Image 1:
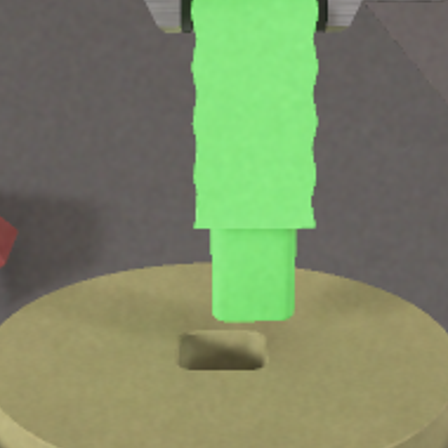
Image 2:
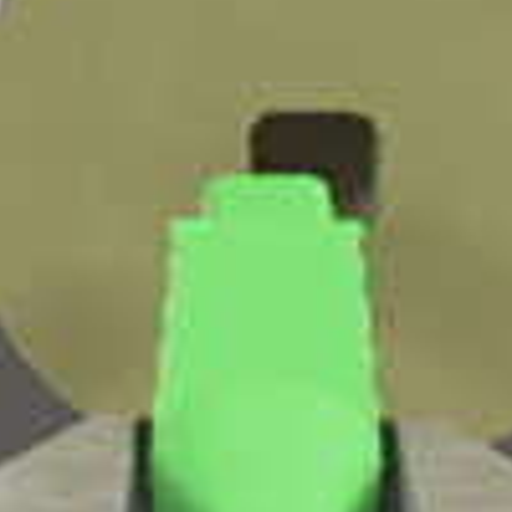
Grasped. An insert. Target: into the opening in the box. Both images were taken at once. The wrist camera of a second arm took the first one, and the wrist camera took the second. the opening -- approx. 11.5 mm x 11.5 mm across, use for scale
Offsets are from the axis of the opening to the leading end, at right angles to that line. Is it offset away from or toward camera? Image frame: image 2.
Away
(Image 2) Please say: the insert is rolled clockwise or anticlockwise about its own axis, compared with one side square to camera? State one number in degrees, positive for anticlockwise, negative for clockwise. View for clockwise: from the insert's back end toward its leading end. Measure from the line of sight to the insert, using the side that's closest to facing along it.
0
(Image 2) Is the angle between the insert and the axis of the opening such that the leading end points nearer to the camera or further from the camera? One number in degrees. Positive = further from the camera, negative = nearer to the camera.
0
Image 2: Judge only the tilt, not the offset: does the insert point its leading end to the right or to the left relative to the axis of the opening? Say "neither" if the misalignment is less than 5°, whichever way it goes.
neither
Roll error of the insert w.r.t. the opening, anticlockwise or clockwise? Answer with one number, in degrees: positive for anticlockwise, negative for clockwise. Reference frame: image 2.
0
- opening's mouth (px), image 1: [221, 349]
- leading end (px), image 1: [252, 305]
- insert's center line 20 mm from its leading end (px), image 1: [252, 161]
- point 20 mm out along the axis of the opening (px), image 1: [222, 206]
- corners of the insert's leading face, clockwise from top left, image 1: [214, 292], [286, 291], [293, 320], [214, 321]
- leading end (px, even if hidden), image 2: [265, 229]
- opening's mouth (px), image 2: [313, 173]
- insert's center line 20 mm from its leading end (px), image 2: [265, 347]
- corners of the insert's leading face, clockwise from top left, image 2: [206, 175], [325, 177], [323, 281], [207, 280]
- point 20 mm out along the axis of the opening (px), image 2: [316, 282]
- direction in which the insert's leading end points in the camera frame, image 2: [0.00, -0.34, 0.94]
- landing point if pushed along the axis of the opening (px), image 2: [266, 203]
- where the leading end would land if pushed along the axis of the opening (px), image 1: [251, 339]
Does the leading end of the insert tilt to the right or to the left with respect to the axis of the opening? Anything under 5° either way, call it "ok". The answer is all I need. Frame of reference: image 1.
ok
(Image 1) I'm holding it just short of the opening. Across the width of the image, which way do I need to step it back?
To the left.
